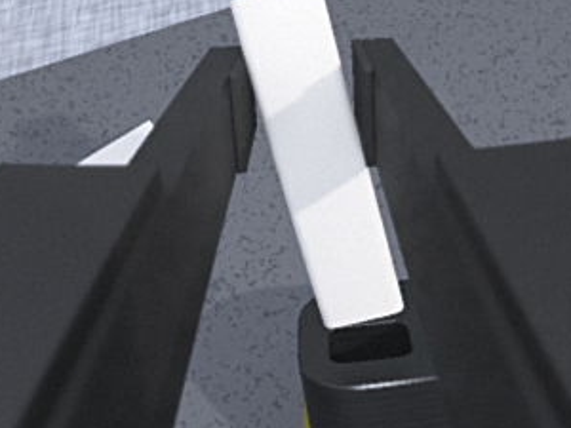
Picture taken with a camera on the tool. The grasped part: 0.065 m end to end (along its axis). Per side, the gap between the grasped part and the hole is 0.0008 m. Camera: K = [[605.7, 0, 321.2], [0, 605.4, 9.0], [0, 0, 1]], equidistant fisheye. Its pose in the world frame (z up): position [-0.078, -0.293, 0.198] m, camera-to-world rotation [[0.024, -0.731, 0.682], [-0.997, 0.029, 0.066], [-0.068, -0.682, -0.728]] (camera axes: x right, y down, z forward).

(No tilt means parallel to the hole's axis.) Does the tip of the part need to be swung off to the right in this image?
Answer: No.

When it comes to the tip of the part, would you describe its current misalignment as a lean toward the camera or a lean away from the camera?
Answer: Toward

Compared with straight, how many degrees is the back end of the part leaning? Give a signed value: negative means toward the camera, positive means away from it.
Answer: +3.4°

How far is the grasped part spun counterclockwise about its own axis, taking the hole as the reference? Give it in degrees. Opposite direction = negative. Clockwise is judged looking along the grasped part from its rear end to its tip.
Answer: 0.6

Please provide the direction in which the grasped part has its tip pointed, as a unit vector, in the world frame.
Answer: [-0.66, -0.22, -0.72]

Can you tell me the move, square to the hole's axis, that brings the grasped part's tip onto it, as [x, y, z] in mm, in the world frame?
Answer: [2.8, -0.6, -2.3]

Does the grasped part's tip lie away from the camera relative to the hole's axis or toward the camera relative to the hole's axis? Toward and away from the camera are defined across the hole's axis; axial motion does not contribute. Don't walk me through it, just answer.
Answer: Toward

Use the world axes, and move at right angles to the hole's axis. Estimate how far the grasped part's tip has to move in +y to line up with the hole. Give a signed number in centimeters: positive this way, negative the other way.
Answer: -0.06

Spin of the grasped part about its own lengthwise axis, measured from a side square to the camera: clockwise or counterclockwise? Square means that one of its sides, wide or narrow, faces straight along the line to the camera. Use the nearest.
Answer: Clockwise
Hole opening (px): (369, 341)
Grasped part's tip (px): (362, 305)
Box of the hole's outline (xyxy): [328, 319, 413, 363]
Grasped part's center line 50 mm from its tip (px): (296, 70)
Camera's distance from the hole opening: 13.7 cm
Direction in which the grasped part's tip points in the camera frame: [0.25, 0.97, 0.06]
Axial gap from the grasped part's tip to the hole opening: 1.24 cm
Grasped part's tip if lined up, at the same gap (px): (365, 295)
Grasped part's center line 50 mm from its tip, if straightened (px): (339, 66)
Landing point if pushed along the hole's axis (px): (366, 351)
